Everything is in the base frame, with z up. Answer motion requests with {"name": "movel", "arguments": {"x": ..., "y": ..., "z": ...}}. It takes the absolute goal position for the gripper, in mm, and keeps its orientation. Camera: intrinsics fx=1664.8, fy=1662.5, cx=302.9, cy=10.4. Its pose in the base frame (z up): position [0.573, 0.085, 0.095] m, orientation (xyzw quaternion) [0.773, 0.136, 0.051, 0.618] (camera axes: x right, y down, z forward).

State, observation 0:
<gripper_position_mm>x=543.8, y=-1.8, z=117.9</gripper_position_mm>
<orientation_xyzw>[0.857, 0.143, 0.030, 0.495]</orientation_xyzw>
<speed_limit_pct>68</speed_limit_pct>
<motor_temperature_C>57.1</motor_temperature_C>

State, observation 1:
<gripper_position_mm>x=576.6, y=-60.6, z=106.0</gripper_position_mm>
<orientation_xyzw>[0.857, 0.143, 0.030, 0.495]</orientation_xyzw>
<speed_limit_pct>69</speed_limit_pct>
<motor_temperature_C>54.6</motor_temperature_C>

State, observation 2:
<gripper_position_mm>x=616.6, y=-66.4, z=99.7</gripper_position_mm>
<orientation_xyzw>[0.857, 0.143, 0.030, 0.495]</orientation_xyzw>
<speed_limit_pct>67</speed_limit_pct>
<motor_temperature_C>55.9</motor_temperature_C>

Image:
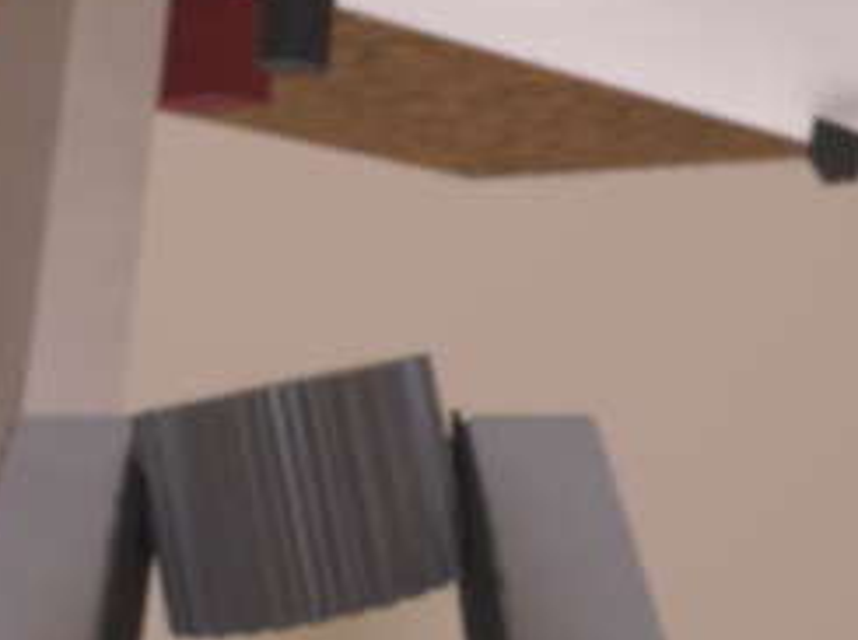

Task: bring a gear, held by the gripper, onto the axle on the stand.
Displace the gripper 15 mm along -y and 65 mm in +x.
{"name": "movel", "arguments": {"x": 681.6, "y": -81.4, "z": 99.7}}
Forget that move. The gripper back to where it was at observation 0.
{"name": "movel", "arguments": {"x": 543.8, "y": -1.8, "z": 117.9}}
